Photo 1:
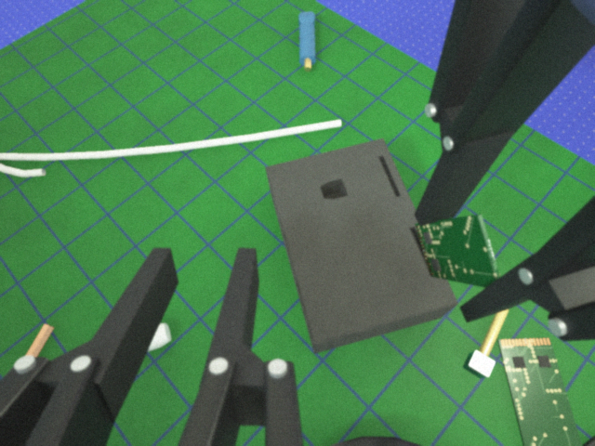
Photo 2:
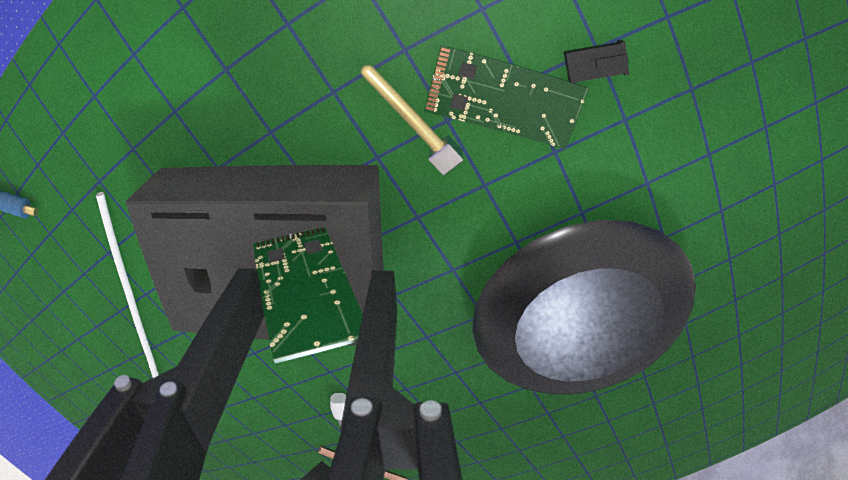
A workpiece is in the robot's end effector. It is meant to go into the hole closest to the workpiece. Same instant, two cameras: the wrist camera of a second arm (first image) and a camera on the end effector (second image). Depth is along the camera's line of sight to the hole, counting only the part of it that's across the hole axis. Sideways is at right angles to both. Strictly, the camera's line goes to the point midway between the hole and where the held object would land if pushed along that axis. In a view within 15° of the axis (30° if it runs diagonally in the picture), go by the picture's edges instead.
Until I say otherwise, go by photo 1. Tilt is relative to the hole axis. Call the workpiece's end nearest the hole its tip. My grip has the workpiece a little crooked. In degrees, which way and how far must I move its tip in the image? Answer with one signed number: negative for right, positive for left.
-6°

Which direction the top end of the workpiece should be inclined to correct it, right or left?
It should be inclined to the left.

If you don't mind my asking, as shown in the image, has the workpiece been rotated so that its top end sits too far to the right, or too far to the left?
Its top end sits 6° too far to the right.

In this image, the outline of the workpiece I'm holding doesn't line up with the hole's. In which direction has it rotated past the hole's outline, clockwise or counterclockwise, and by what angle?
Counterclockwise, 2°.

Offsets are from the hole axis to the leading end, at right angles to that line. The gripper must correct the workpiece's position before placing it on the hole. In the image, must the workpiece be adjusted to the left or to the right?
To the right

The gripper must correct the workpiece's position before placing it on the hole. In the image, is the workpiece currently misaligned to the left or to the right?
To the left

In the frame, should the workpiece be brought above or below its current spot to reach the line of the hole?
Above

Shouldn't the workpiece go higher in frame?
Yes

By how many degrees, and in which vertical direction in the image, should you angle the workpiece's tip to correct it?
23° down

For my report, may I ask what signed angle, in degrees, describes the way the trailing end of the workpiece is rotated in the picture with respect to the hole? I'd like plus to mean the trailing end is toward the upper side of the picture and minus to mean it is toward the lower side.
-23°
